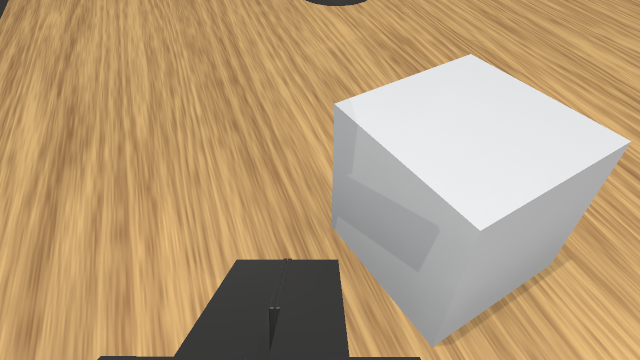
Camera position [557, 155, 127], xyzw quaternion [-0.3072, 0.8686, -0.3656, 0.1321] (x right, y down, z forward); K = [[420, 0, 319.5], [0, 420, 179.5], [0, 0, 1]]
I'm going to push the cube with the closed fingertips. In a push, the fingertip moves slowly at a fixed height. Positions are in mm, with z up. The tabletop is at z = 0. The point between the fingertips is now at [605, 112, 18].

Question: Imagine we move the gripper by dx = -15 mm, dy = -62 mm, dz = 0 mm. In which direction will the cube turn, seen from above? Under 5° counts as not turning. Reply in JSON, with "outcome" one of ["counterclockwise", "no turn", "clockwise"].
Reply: {"outcome": "clockwise"}

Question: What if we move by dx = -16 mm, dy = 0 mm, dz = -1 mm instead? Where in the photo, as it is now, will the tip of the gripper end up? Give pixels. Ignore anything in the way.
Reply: [331, 334]

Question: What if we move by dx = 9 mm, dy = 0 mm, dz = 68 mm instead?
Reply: [230, 80]

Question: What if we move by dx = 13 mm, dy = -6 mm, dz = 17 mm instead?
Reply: [265, 224]
